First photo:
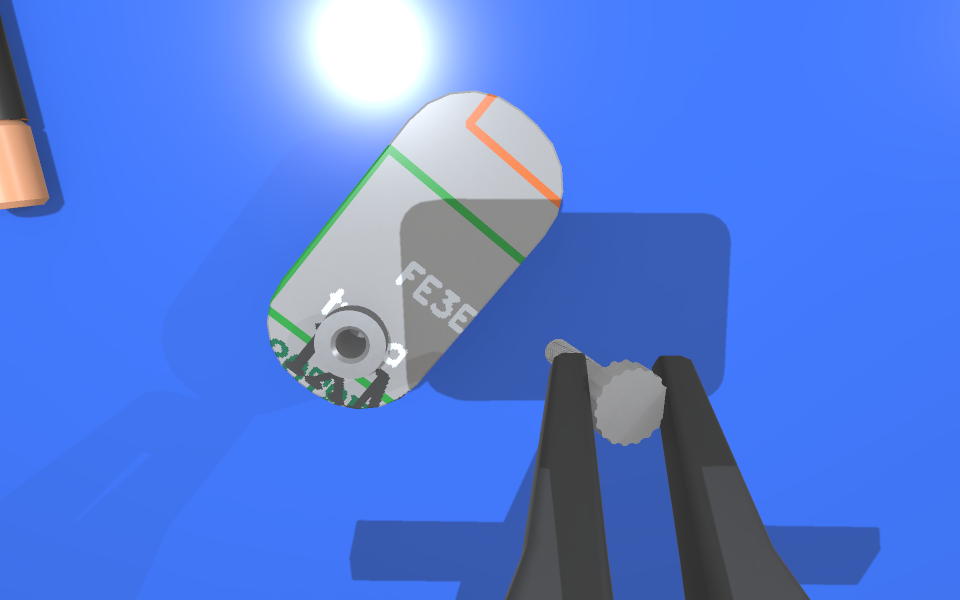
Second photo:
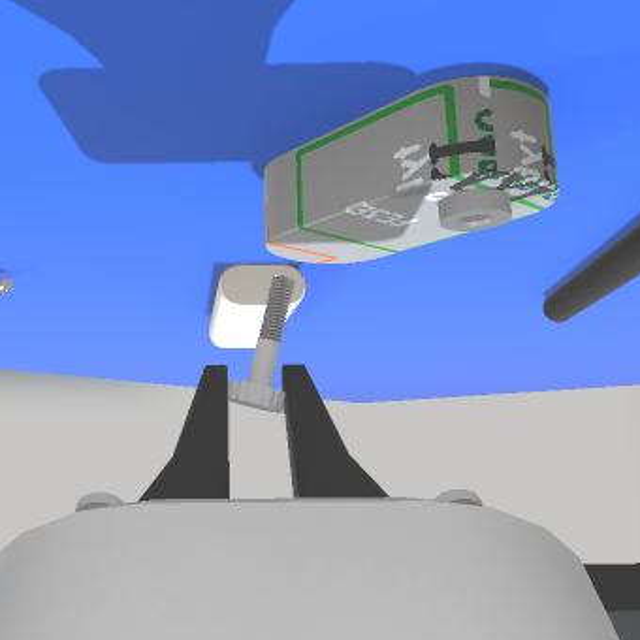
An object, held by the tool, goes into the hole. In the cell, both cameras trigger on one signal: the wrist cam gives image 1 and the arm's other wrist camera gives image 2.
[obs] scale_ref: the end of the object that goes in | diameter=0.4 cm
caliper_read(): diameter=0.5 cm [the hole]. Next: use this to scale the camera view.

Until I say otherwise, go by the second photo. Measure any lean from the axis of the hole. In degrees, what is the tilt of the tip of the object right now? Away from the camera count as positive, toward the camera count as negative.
+3°

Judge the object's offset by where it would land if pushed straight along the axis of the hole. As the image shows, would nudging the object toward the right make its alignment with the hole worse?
No

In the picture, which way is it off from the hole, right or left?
left

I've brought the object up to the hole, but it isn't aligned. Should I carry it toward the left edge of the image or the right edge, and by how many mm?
The right edge, 31.6 mm

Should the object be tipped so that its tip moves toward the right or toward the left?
Its tip should move toward the left.

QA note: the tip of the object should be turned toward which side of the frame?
Left

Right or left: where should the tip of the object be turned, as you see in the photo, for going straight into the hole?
left
